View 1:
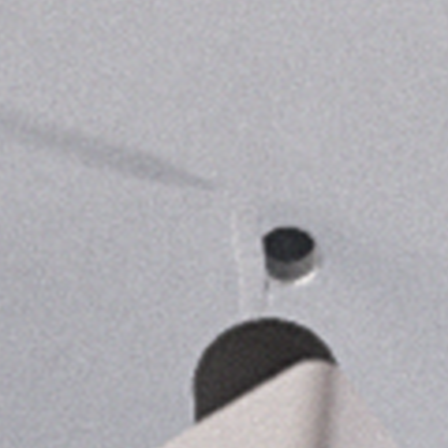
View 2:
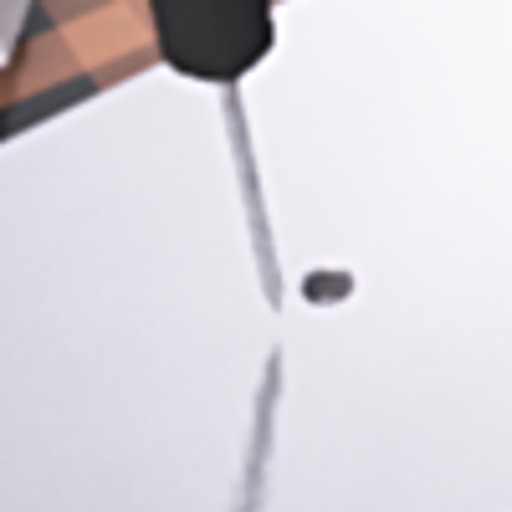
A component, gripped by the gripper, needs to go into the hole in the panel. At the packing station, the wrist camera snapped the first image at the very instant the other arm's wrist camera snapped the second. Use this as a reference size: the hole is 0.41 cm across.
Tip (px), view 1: (243, 202)
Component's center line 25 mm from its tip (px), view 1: (264, 368)
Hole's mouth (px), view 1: (287, 256)
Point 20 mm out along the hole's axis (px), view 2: (293, 102)
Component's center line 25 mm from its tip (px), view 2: (223, 65)
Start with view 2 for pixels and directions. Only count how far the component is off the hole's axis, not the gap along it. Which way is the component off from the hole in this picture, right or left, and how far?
Left, 4.3 mm
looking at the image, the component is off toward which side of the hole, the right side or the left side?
the left side
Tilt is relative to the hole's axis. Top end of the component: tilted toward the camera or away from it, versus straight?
Away
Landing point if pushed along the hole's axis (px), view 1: (243, 195)
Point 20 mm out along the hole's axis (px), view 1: (284, 391)
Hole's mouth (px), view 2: (327, 285)
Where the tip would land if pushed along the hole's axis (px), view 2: (280, 324)
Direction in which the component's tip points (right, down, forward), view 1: [-0.09, -0.34, 0.94]
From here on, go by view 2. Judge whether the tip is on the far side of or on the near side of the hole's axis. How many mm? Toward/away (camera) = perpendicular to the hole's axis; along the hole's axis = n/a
Near side, 3.2 mm
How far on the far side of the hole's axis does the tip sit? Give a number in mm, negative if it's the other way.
-3.2
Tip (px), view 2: (278, 314)
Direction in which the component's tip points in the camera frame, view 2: [0.14, 0.63, 0.76]
